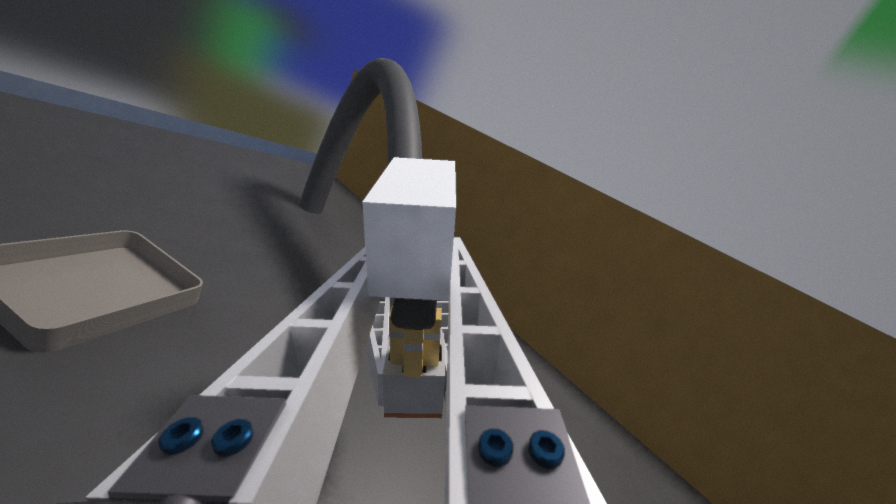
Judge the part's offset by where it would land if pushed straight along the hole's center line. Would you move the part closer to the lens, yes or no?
No
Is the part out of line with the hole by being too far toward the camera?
Yes
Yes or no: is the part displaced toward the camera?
Yes
